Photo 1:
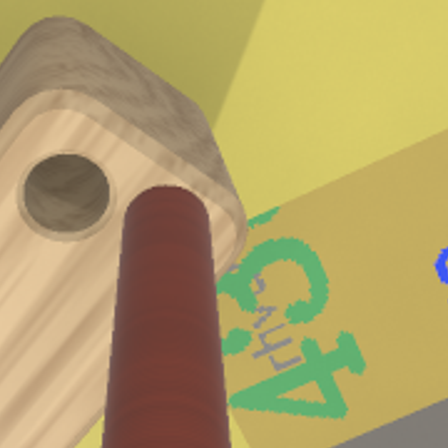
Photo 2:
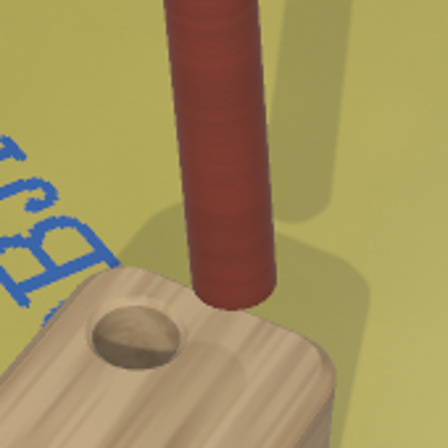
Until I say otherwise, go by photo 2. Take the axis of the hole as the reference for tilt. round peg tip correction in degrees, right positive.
-6
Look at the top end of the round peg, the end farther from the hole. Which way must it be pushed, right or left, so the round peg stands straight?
Right
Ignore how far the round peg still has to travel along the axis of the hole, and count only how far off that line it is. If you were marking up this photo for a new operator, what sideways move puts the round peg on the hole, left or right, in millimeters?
Left, 12 mm
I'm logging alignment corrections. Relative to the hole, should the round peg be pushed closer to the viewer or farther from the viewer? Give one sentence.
It should be pushed closer to the viewer.
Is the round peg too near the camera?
No
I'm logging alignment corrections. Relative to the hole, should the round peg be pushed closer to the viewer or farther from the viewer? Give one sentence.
It should be pushed closer to the viewer.
